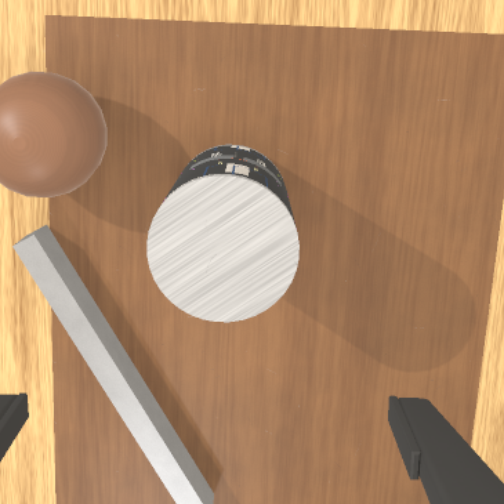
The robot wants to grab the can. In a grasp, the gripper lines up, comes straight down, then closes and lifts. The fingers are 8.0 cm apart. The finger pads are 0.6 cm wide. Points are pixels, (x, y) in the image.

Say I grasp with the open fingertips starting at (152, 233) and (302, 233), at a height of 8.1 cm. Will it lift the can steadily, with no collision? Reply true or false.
true
